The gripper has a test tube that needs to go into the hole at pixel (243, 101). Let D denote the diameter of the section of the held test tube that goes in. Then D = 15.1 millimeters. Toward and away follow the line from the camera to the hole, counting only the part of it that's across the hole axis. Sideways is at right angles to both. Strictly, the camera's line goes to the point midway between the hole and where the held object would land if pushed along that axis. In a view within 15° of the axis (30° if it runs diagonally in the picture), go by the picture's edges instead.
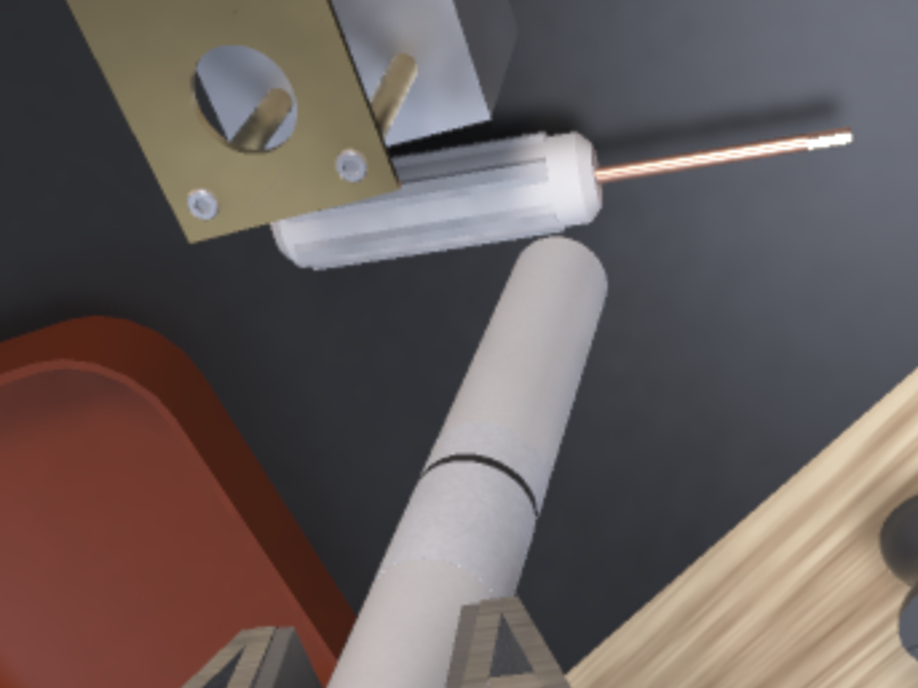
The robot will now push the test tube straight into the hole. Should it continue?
Not yet. Swing the test tube's tail end 4.8° right and 4.0° to the near side, pivoting on its leading end. Shift the test tube 53.4 mm left and 1.0 mm to the near side. Then push it straight in.
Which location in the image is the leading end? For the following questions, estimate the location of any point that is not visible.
(561, 279)
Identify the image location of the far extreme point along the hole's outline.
(229, 148)
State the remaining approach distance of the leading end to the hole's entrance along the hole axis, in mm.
3.7 mm
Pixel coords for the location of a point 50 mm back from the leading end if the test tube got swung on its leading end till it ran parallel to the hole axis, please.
(536, 448)
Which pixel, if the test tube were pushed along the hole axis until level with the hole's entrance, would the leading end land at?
(562, 269)
